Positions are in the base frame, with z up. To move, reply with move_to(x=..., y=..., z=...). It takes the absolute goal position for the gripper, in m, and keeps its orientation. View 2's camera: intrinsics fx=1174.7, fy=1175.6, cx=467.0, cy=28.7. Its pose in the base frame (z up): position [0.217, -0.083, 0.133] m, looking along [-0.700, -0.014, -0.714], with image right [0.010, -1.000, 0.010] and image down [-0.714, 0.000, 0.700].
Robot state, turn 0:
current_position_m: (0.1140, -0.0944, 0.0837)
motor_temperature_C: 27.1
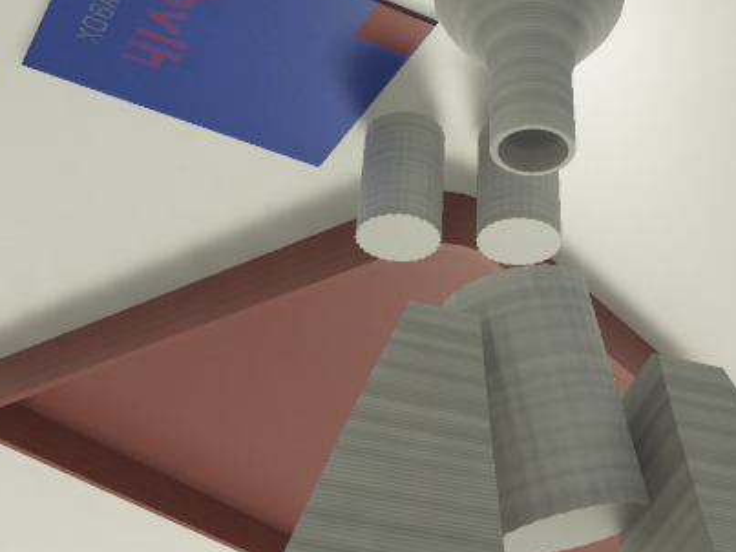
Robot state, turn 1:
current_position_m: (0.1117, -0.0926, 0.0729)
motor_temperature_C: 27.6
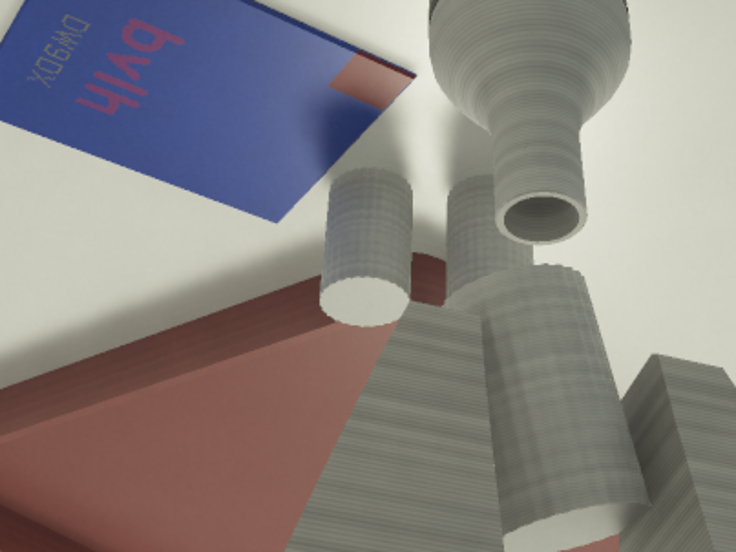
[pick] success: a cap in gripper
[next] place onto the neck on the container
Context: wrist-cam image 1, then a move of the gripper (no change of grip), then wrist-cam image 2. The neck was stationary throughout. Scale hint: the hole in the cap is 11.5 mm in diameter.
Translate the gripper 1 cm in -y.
move_to(x=0.1117, y=-0.1026, z=0.0729)

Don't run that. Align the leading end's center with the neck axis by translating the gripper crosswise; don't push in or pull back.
move_to(x=0.1058, y=-0.0967, z=0.0729)

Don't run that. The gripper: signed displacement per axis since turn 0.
(-0.0023, 0.0018, -0.0108)

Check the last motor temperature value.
27.6 C
